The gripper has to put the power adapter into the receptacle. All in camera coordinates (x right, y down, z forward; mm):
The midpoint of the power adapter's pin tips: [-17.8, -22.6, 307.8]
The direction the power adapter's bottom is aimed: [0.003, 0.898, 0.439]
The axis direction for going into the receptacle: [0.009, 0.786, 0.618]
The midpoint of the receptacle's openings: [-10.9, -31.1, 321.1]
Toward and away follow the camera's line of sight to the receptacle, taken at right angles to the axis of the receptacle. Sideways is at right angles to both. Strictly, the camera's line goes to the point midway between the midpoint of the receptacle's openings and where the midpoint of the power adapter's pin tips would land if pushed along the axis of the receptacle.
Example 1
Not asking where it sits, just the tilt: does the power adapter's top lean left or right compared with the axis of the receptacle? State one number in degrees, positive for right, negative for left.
1

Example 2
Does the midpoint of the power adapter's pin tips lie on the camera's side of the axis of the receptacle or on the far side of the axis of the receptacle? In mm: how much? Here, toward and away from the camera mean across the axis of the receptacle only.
camera's side, 15.3 mm

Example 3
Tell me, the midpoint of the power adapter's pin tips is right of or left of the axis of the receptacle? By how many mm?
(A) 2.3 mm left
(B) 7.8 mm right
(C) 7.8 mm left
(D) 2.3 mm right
C

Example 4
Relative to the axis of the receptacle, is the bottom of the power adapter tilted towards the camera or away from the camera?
towards
